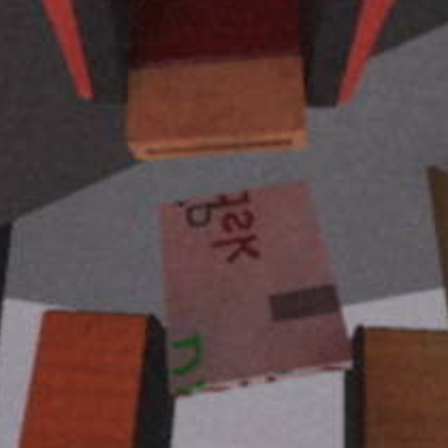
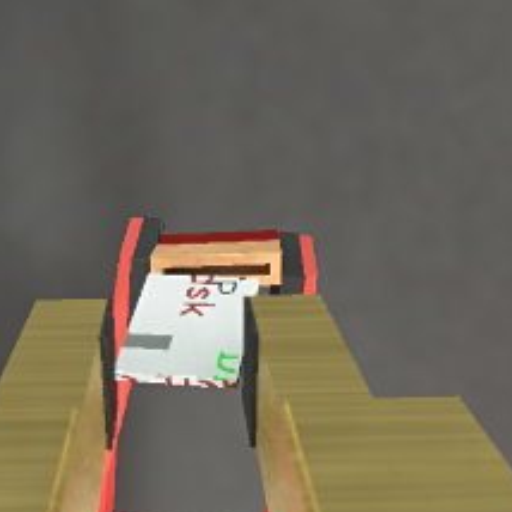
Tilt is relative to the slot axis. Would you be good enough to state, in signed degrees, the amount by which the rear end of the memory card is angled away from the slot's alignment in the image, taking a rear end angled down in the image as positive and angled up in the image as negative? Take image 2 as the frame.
+23°

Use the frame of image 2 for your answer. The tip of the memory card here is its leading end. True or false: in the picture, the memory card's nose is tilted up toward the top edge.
True

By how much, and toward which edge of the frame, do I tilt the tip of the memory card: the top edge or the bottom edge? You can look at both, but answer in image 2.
23° toward the bottom edge

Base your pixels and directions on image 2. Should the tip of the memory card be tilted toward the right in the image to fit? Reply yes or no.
no

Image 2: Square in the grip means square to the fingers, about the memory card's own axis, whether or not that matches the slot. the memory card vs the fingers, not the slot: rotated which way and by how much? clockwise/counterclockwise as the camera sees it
counterclockwise, 4°

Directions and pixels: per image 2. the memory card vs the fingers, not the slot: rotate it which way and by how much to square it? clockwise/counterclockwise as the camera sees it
clockwise, 4°

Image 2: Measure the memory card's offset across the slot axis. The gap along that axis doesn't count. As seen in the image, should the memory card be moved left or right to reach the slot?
Right

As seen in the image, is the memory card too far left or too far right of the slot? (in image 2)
Too far left

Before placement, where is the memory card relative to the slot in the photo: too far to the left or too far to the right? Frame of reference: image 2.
It's too far to the left.
